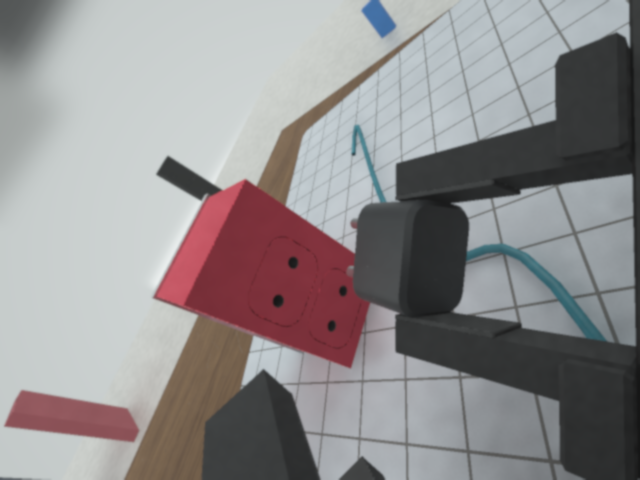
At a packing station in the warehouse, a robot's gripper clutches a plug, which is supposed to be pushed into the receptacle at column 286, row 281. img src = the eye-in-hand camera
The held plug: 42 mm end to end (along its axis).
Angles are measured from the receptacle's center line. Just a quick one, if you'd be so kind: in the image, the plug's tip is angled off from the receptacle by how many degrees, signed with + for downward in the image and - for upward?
-8.2°
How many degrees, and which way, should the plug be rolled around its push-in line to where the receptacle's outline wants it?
25.5° clockwise.
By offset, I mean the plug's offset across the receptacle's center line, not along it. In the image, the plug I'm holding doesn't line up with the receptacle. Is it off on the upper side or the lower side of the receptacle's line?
upper
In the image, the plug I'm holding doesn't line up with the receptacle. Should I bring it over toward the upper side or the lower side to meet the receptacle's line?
lower
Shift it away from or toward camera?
Toward
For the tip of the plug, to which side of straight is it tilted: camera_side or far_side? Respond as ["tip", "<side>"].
["tip", "far_side"]
